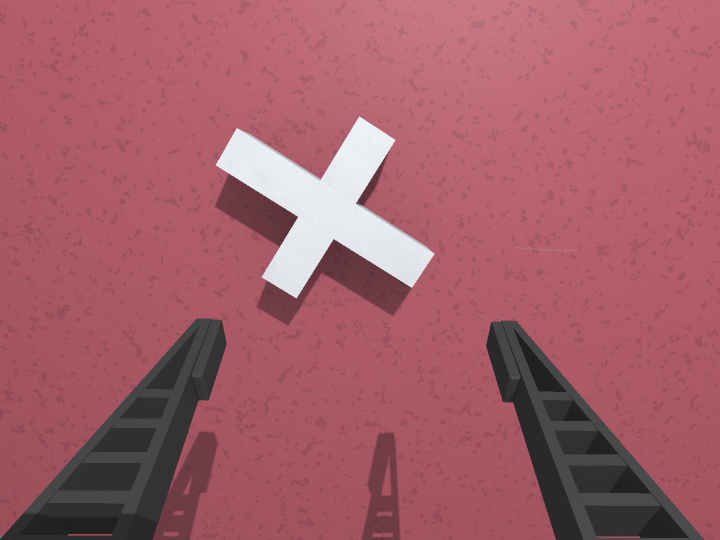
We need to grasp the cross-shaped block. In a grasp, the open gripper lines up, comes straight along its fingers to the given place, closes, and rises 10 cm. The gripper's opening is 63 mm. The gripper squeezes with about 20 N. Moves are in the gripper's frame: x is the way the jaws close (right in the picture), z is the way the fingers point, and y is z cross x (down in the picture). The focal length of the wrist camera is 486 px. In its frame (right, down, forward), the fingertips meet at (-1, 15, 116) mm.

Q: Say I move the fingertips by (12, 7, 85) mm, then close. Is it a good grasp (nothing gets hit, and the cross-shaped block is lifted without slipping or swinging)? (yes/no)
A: no

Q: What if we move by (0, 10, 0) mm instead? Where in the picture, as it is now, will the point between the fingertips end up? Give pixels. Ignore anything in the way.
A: (356, 360)
